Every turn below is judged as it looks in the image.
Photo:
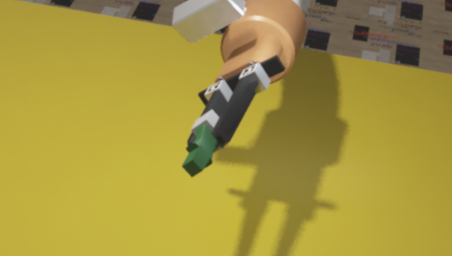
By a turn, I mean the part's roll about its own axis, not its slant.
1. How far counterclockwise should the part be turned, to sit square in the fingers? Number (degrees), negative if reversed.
-8.6
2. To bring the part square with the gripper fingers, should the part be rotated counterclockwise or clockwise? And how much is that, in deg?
clockwise, 8.6°
